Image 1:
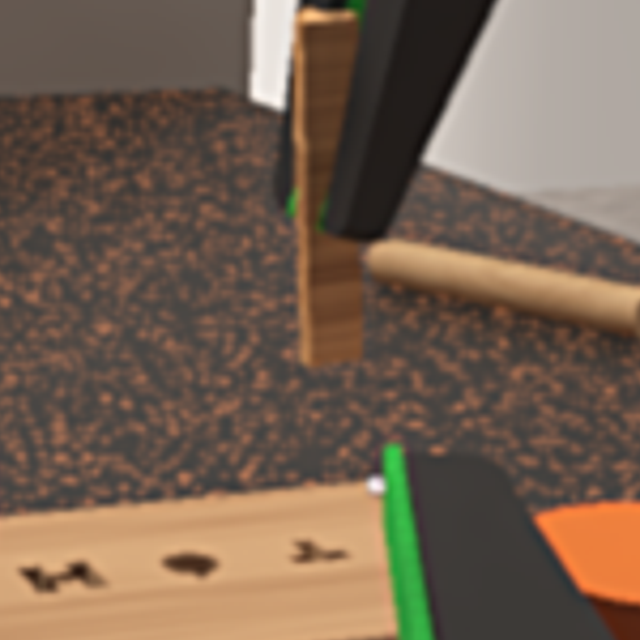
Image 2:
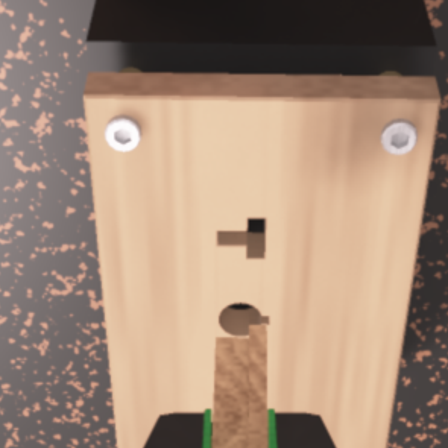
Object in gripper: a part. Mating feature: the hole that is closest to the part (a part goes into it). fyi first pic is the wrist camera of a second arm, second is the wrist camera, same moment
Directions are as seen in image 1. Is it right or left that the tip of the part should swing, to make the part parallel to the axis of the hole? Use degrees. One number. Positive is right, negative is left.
-4
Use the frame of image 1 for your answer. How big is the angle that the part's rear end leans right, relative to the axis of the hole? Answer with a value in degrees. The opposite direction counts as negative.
-4
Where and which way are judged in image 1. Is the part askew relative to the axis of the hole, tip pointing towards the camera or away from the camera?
Away
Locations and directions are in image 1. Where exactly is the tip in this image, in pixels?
(323, 356)
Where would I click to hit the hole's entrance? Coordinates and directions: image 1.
(313, 550)
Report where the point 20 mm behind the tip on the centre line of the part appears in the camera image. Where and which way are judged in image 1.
(320, 197)
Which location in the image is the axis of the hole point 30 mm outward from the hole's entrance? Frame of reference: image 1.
(324, 321)
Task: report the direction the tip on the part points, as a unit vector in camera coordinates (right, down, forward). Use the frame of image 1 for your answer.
[0.04, 0.94, 0.33]
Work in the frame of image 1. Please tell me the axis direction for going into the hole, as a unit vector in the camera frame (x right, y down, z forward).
[-0.03, 0.95, 0.31]
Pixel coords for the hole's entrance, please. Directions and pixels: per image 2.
(241, 238)
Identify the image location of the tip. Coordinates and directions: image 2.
(241, 342)
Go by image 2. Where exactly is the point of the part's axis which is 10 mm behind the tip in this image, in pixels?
(240, 394)
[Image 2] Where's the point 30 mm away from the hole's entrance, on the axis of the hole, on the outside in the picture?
(240, 363)
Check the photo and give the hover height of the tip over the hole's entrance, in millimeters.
25.5
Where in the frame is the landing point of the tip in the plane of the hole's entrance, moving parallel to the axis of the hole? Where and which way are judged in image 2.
(241, 238)
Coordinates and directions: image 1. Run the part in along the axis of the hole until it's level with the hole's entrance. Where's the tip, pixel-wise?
(314, 550)
